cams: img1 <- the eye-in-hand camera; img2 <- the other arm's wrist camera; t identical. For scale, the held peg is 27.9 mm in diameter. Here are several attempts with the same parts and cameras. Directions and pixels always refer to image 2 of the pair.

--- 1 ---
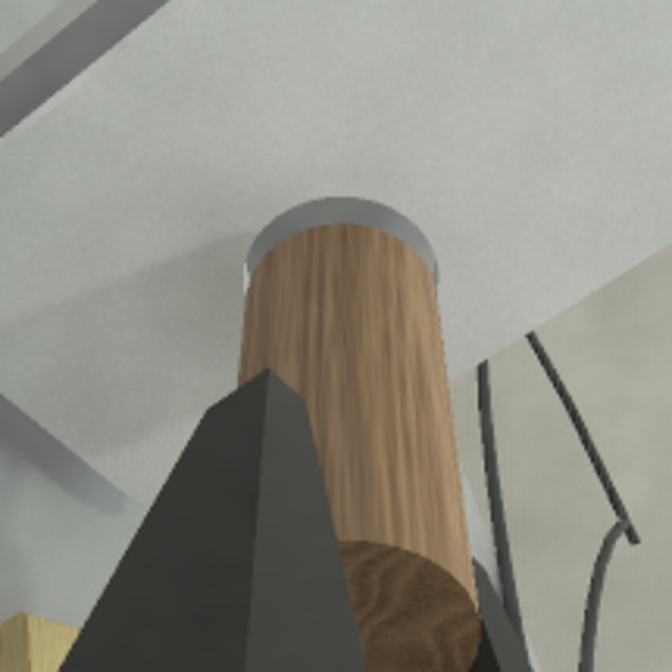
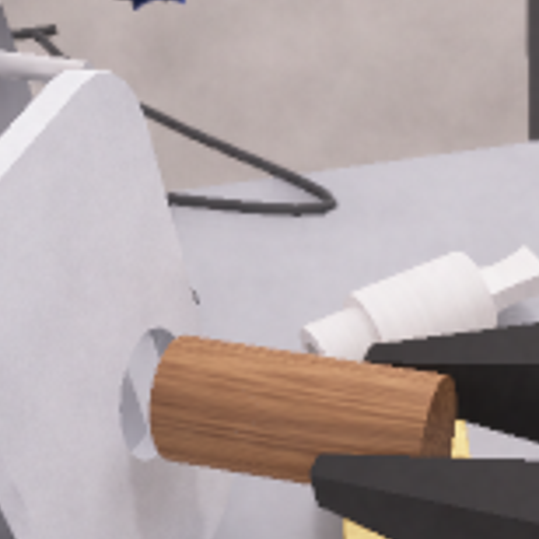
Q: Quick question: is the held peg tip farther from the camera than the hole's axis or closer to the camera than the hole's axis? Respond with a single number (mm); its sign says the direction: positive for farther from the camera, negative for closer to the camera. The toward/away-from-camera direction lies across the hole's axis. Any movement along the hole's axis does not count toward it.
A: 0.0

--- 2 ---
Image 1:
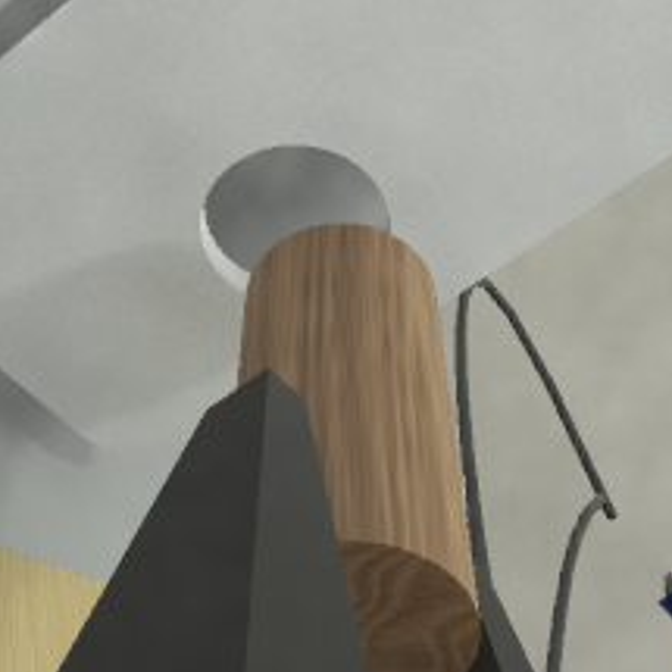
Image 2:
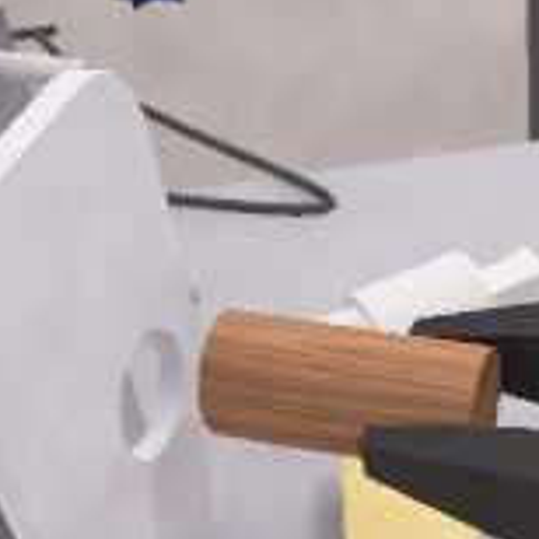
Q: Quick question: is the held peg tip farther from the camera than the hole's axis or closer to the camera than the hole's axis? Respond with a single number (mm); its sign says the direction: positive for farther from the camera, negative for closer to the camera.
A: 2.9

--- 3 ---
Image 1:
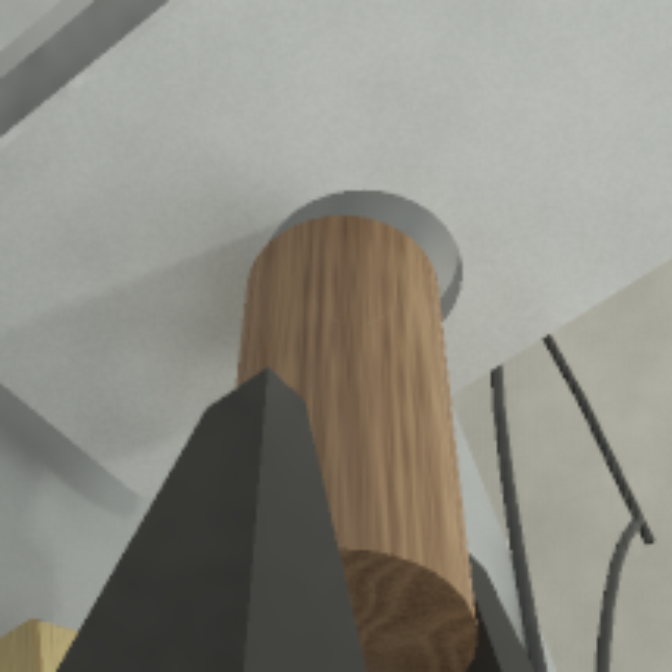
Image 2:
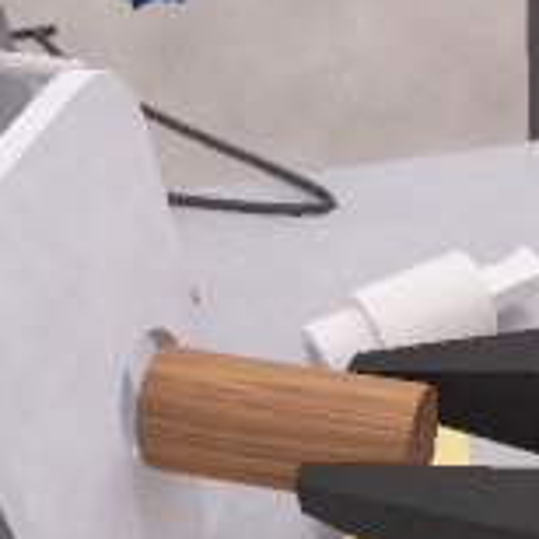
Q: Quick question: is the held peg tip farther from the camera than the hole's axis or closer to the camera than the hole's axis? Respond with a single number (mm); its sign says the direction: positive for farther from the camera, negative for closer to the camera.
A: 2.4

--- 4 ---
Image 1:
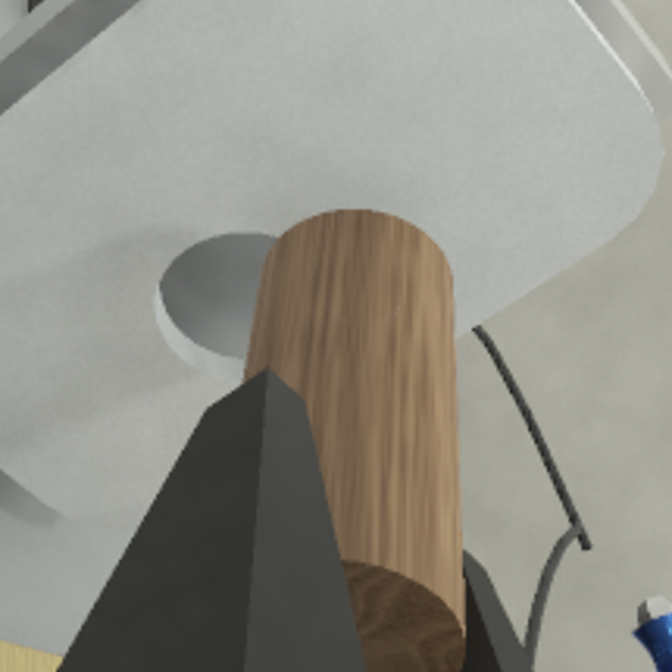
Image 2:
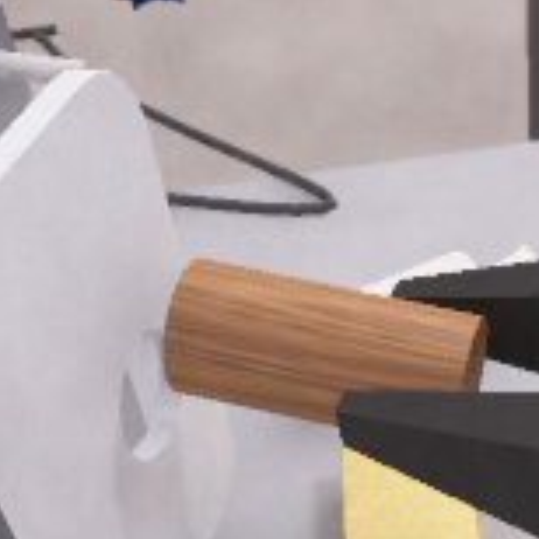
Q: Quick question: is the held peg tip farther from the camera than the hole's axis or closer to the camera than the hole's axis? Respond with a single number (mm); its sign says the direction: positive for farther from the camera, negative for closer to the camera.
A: -15.9

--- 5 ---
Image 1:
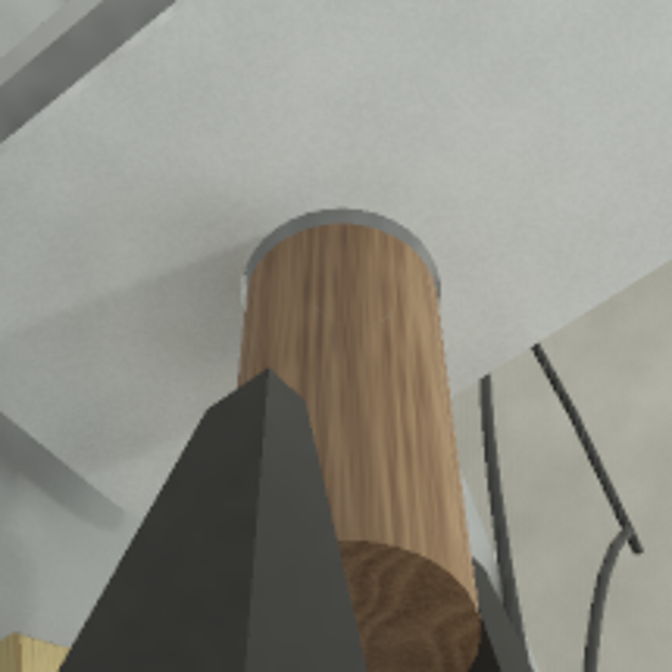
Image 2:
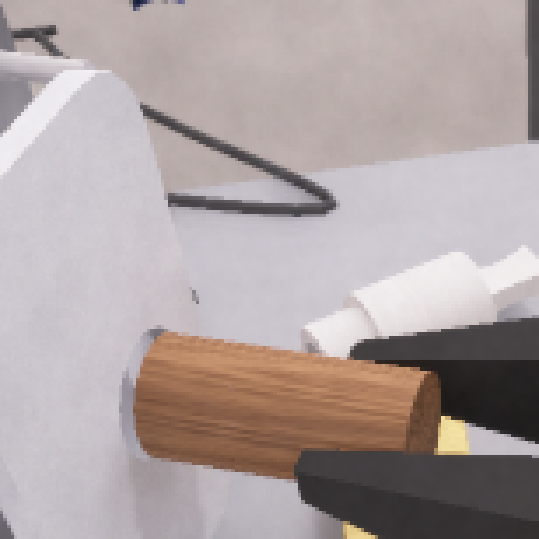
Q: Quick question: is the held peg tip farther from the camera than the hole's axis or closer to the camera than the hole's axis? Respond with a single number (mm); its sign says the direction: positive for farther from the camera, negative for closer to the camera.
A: 0.2

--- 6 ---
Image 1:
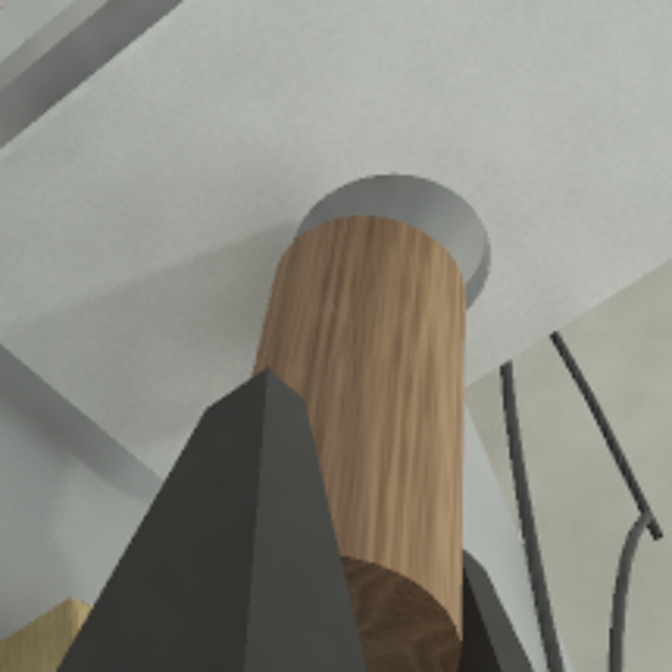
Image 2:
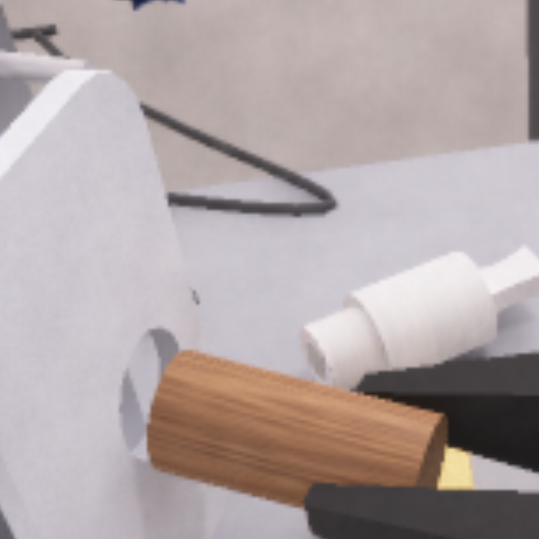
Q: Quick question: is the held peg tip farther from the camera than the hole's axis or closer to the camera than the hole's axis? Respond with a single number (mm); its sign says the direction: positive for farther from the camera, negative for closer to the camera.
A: 3.7
